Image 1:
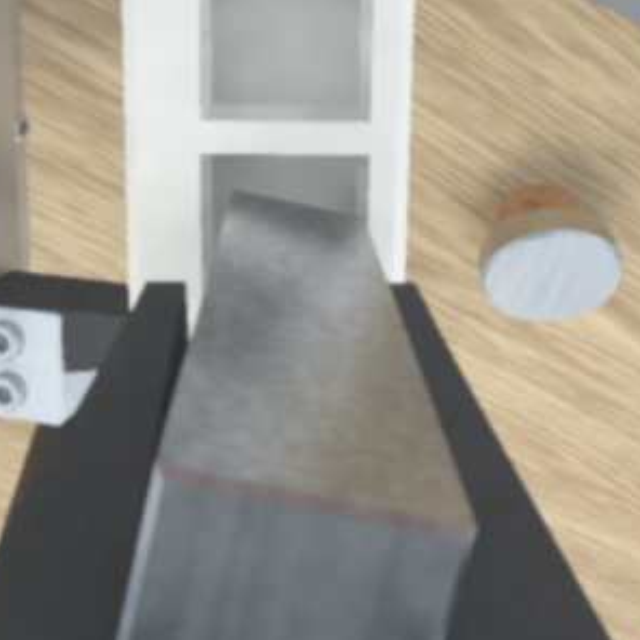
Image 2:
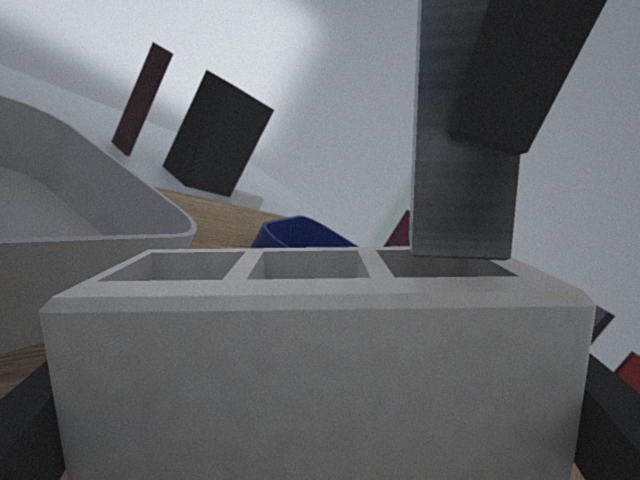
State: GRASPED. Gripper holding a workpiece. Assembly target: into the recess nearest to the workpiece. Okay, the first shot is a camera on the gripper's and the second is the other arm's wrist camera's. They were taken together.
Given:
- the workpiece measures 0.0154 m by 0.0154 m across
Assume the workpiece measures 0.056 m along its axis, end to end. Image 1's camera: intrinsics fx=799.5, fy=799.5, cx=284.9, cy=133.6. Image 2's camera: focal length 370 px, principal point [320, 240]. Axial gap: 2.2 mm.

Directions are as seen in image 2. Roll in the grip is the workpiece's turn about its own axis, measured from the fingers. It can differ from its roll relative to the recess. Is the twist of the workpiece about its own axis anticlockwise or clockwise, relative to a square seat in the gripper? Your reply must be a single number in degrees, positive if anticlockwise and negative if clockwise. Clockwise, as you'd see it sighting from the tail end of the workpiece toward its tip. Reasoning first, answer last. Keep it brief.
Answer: Across its tip, its midline runs from [413, 247] to [494, 250]
Square in the fingers, that would run from [414, 249] to [491, 248]
So it's rolled about 12° clockwise
Answer: -12
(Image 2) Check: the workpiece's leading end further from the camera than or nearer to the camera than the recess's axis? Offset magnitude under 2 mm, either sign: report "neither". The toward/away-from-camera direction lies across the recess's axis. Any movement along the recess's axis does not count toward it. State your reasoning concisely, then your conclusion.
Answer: Image 2: tip at [453, 249], recess at [437, 261]
Image 1: tip at [284, 265], recess at [284, 236]
Let g be the gap along the axis, d the offset away from image 2's camera, and s the offset to the right in image 2
s ≈ 2.6 mm
In image 2 it looks 2.4 mm out along the axis: 0.97 g + 0.24 d = 2.4
In image 1 it looks 0.0 mm across the axis (right is positive): 0.94 d - 0.34 s = 0.0
Solving: g = 2.2 mm, d = 0.9 mm
Answer: neither
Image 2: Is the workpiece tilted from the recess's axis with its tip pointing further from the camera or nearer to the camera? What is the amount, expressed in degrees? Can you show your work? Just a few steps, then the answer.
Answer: If it were straight, the workpiece would be seen about 78° from end-on
It's seen about 78° from end-on
Its tail end leans 78 - 78 = 0°
Answer: 0 degrees
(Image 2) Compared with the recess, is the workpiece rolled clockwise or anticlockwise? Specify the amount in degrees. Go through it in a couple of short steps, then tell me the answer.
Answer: Across its tip, its midline runs from [413, 247] to [494, 250]
Matched to the recess, that would run from [414, 249] to [491, 248]
So it's rolled about 12° clockwise
Answer: Clockwise, 12 degrees
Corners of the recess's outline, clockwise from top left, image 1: [199, 153], [370, 154], [365, 316], [201, 315]
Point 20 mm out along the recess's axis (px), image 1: [284, 298]
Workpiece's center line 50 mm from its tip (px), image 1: [282, 564]
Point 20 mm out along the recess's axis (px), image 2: [443, 150]
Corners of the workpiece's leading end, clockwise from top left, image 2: [411, 240], [485, 242], [505, 260], [414, 257]
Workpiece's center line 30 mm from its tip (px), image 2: [463, 75]
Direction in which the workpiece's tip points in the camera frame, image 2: [0.01, 0.98, 0.20]
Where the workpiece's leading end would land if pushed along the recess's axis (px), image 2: [452, 261]
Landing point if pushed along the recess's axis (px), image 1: [284, 258]
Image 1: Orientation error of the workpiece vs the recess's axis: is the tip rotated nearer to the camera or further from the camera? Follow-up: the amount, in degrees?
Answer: 0 degrees
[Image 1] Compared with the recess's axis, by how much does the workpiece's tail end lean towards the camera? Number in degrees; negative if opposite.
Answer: 0
